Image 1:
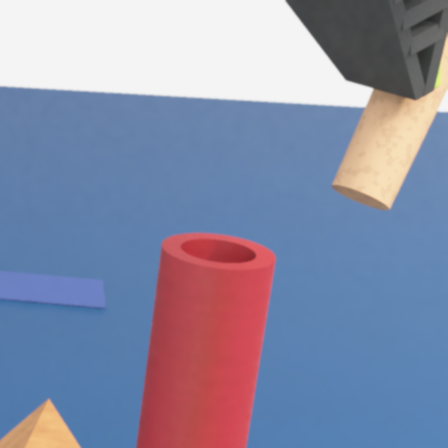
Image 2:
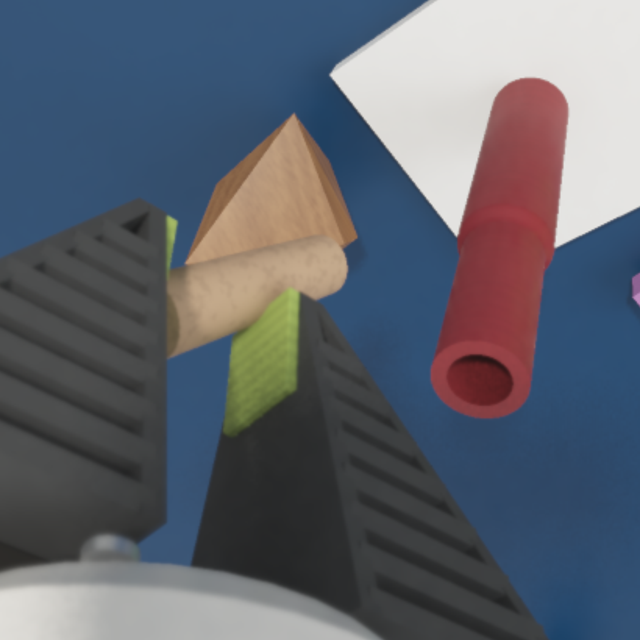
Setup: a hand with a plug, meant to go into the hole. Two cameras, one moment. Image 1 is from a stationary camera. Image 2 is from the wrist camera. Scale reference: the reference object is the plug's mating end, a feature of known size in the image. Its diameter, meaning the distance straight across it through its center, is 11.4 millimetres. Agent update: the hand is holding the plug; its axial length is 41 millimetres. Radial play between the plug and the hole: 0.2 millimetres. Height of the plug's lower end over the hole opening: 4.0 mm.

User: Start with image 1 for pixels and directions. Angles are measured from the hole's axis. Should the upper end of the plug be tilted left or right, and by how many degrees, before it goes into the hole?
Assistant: Left, 15 degrees
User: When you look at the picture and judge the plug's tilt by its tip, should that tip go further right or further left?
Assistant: The tip should go further right.
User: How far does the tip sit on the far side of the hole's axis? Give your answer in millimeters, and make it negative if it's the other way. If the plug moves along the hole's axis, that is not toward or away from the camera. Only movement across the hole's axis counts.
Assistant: 29
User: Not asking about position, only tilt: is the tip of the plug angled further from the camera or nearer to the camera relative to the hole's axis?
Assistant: Nearer
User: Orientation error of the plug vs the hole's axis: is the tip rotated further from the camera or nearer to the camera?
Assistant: Nearer
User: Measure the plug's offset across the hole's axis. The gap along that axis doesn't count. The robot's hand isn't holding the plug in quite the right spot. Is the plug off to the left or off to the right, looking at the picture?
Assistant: It's off to the right.
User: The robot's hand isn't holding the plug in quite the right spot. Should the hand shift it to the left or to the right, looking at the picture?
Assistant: It should shift it to the left.
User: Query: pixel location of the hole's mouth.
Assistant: (218, 250)
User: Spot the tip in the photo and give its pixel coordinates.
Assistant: (360, 197)
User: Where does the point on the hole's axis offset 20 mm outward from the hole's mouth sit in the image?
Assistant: (236, 125)
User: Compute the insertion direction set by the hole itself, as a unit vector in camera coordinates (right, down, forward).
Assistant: [-0.08, 0.94, 0.34]
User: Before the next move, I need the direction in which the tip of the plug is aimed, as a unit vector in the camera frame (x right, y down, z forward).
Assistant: [-0.42, 0.91, -0.01]
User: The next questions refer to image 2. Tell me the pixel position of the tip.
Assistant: (321, 264)
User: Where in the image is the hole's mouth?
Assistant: (479, 380)
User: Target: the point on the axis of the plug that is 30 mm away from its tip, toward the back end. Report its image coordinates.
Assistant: (202, 302)
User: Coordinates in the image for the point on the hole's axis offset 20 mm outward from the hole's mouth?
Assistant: (465, 458)
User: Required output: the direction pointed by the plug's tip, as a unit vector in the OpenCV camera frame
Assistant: [0.62, -0.16, 0.77]
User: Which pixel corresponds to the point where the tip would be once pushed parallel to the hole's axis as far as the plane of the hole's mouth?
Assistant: (327, 252)
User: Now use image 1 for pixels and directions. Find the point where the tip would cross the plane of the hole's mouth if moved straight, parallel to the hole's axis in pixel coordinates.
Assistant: (356, 219)
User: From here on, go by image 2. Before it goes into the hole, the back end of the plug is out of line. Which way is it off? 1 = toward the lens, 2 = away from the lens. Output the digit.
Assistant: 1
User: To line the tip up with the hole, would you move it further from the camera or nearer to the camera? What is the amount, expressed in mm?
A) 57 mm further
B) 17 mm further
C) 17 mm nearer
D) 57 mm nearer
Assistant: B
